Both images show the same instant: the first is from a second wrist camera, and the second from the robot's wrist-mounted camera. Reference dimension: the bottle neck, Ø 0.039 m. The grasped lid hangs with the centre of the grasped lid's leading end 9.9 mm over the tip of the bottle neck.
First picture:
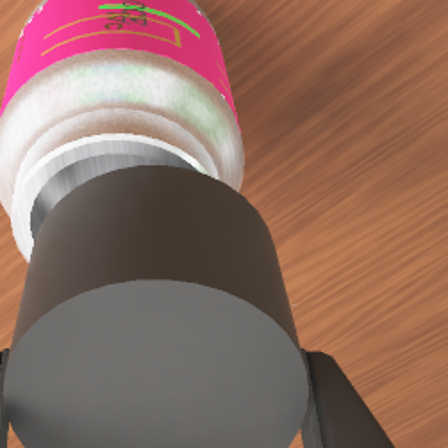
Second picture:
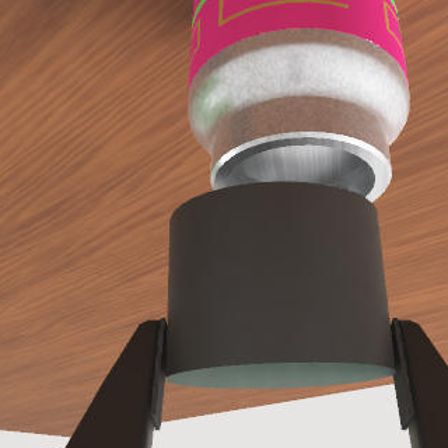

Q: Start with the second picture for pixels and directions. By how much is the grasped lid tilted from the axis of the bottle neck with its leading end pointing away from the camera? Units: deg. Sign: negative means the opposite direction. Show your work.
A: If it were straight, the grasped lid would be seen about 64° from end-on
It's seen about 70° from end-on
Its back end leans 70 - 64 = 6° away from the camera, so its leading end points toward the camera
=> -6
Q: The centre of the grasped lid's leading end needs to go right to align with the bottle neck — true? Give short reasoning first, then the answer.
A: Leading end at (273, 222), bottle neck at (300, 185)
Gap along the axis ≈ 9.9 mm
Pushed straight on, it lands at (272, 180)
Its miss has a component of 27.8 px left
Scale that way ≈ 4.66 px/mm
Offset = 27.8 / 4.66 = 6.0 mm
=> yes
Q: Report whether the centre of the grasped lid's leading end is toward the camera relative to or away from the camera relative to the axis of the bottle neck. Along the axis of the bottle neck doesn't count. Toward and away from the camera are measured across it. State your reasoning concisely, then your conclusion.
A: The second picture: leading end at (273, 222), bottle neck at (300, 185)
The first picture: leading end at (152, 271), bottle neck at (117, 226)
Let g be the gap along the axis, d the offset away from the second picture's camera, and s the offset to the right in the second picture
s ≈ -6.0 mm
In the second picture it looks 7.4 mm out along the axis: 0.87 g + 0.49 d + 0.01 s = 7.4
In the first picture it looks 7.8 mm out along the axis: 0.62 g - 0.78 d + 0.05 s = 7.8
Solving: g = 10.0 mm, d = -2.5 mm
=> toward
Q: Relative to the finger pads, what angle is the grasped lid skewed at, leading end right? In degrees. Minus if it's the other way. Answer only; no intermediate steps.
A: -2
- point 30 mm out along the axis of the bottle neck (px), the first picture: (117, 349)
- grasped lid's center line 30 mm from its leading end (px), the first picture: (154, 397)
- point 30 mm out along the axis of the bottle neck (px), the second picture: (306, 320)
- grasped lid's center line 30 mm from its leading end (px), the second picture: (279, 373)
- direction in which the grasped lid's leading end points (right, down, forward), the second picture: [-0.03, -0.92, 0.38]
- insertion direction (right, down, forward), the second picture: [0.00, -0.88, 0.47]
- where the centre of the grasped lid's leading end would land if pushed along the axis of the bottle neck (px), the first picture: (151, 235)
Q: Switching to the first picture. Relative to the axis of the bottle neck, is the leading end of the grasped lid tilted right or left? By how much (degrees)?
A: right, 1 deg
